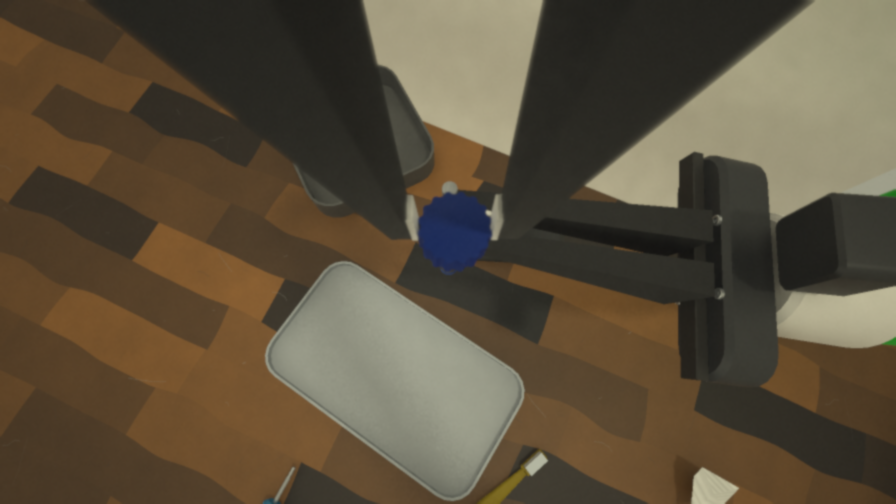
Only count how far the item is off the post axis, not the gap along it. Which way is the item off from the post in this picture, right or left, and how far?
Right, 1.6 mm

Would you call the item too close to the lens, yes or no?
Yes

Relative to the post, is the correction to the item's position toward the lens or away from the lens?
Away from the lens
